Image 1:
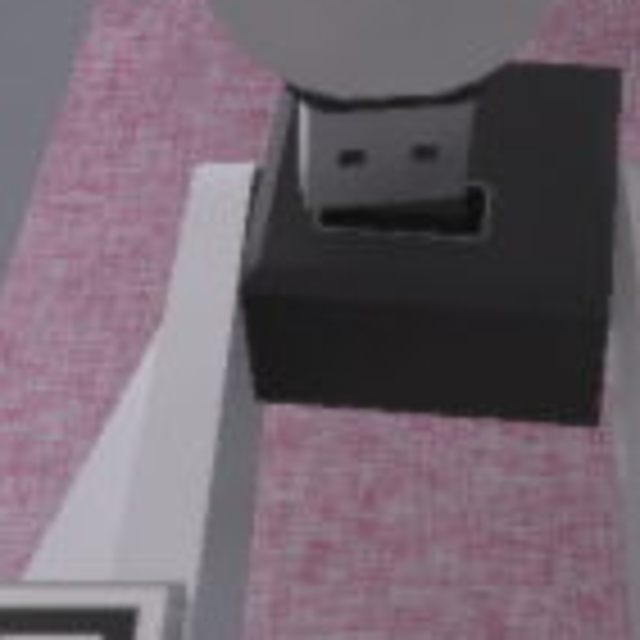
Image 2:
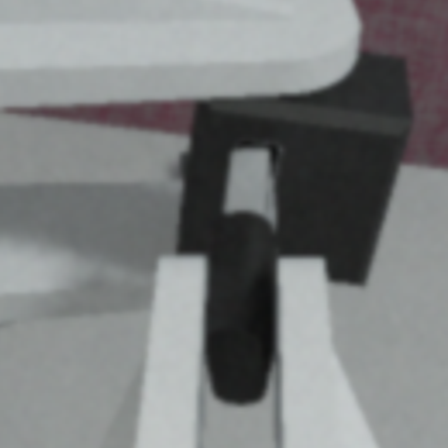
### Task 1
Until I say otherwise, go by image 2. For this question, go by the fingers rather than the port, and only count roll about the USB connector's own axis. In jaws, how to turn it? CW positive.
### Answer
+6°

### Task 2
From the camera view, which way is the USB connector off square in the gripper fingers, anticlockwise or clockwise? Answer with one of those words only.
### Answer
anticlockwise

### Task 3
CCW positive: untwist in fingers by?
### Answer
-6°

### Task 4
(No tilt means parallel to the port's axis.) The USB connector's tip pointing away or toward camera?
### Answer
toward

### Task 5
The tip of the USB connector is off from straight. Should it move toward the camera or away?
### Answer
away

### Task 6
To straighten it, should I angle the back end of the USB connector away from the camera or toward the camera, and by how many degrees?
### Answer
Toward the camera, 5 degrees

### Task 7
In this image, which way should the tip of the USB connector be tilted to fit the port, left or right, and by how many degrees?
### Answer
Left, 3 degrees

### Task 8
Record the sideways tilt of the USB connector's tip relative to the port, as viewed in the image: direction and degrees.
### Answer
Right, 3°

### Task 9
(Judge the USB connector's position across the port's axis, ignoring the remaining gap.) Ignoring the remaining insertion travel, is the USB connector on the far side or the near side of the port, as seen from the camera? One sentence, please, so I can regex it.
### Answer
It is on the near side.

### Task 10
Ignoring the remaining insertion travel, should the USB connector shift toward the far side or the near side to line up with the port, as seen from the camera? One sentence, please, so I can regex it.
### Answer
It should shift toward the far side.

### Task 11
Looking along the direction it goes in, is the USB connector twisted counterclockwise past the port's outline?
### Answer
Yes.

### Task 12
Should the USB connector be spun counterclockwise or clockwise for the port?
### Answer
Clockwise
